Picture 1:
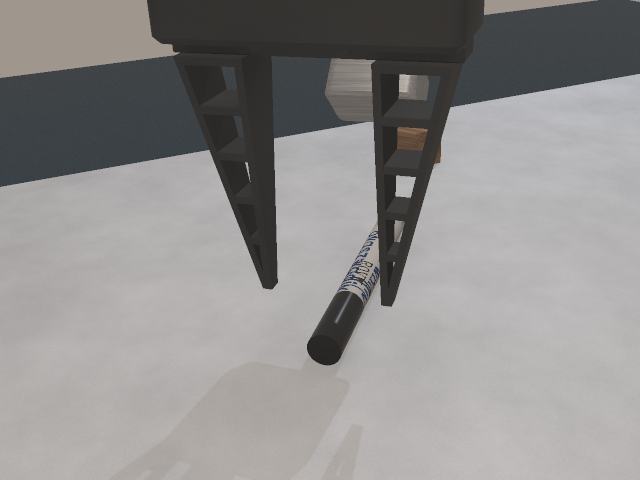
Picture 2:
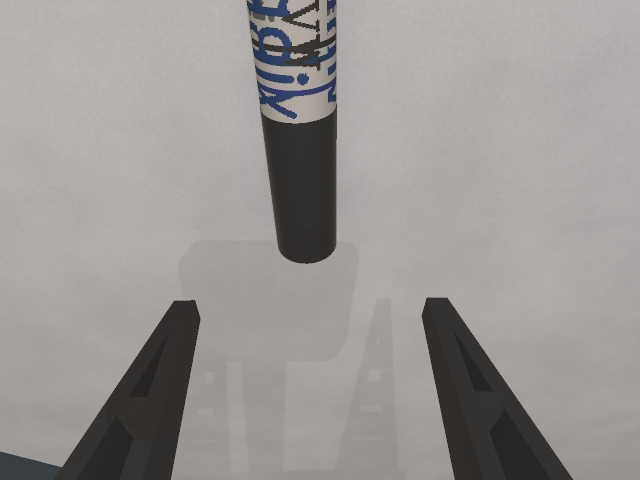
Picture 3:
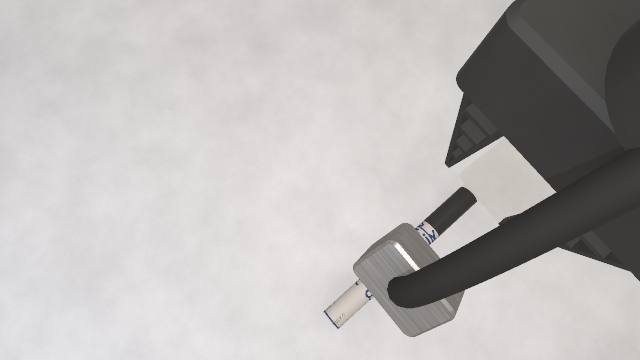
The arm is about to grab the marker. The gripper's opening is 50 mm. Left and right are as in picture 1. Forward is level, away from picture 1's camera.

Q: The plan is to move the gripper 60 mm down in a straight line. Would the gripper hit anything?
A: Yes.
